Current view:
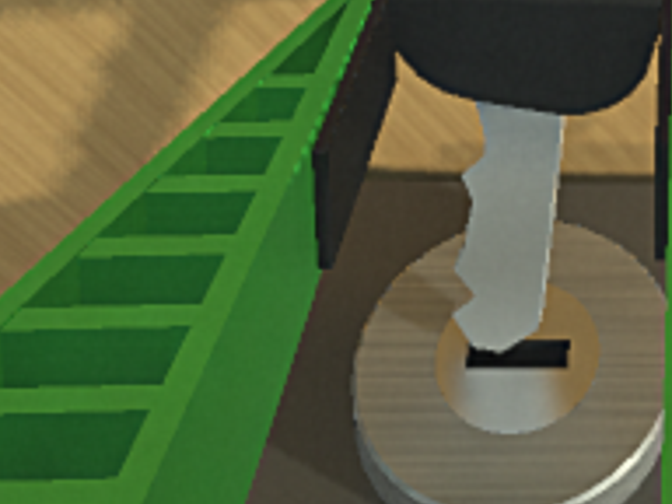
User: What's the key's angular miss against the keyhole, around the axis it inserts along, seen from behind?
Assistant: 8 degrees clockwise

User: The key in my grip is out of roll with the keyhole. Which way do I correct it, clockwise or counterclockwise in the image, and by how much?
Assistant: Counterclockwise, by 8°.

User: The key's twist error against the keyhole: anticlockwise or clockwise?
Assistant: The twist error is clockwise.

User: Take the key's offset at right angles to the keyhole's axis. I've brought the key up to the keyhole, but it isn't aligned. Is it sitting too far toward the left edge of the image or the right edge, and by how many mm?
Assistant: The left edge, 2.4 mm

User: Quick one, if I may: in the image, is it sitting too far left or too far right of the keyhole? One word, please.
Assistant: left

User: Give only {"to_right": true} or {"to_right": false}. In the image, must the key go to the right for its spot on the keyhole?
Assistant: {"to_right": true}

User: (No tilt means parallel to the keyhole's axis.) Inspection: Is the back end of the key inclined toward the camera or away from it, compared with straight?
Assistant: The back end is inclined 11° away from the camera.

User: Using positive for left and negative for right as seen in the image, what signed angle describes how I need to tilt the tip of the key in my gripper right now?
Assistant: -5°

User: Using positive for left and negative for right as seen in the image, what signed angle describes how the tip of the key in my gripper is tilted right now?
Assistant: 5°

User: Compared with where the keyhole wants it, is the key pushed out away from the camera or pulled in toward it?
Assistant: Pushed out

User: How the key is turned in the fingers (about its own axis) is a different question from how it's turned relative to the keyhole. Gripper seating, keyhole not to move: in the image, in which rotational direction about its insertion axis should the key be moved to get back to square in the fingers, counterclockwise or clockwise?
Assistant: Counterclockwise

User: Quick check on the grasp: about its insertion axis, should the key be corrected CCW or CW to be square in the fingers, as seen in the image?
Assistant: CCW
